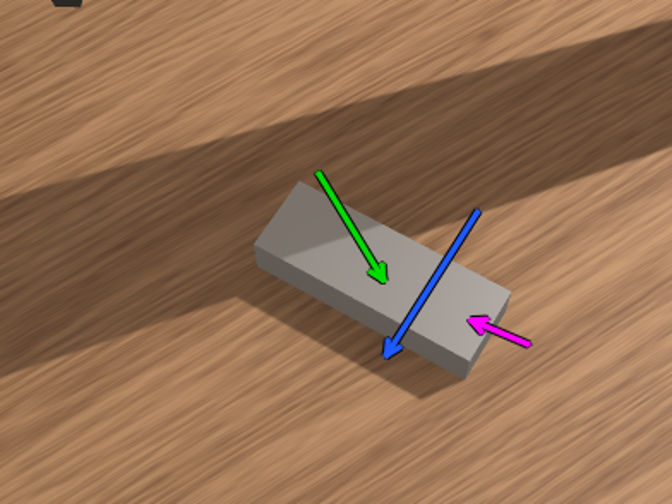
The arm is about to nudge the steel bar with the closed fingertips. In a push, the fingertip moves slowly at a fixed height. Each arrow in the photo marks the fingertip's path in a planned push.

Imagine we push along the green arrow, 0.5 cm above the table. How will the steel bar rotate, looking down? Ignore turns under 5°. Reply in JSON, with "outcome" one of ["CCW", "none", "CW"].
{"outcome": "CCW"}
